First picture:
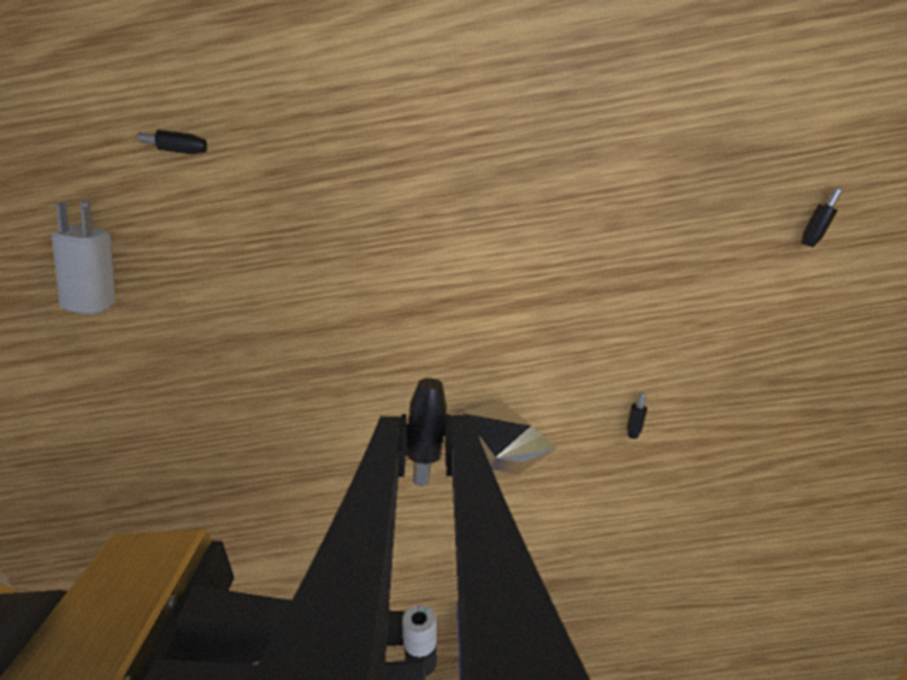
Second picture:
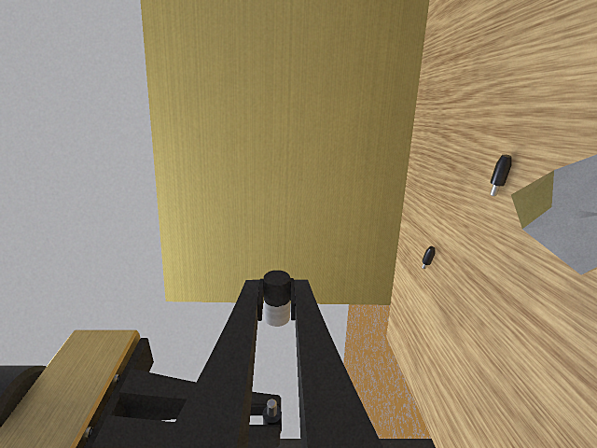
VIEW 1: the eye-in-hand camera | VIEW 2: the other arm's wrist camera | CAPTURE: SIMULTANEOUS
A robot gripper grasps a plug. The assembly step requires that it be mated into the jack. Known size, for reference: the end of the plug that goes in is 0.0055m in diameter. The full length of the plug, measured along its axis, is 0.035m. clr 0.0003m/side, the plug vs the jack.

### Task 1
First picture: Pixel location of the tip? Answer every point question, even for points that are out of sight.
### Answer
(420, 482)
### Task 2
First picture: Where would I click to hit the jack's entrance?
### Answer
(419, 618)
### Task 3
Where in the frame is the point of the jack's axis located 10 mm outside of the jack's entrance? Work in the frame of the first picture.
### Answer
(418, 598)
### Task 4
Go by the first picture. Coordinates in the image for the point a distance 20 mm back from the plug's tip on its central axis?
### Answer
(426, 428)
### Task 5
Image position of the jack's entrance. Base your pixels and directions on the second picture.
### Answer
(277, 318)
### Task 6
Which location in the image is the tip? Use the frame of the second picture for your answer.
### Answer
(271, 402)
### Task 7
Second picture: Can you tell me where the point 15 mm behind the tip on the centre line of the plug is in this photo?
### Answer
(272, 417)
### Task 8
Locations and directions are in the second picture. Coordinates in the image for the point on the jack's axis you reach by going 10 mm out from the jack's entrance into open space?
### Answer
(277, 334)
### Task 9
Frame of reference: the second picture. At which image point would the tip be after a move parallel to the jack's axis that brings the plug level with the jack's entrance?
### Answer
(269, 315)
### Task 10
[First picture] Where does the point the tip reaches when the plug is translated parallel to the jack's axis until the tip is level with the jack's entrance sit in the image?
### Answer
(425, 627)
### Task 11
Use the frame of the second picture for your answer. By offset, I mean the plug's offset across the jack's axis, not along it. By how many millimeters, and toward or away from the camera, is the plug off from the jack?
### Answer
3 mm away from the camera.
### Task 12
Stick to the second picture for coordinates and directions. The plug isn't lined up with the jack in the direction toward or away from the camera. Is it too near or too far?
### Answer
Too far
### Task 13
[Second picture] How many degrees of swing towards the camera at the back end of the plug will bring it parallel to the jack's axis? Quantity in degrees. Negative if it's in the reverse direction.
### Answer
+6
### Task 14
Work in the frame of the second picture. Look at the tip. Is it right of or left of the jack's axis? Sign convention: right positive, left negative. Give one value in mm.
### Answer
-4
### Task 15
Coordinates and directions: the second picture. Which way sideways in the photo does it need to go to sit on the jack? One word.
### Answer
right
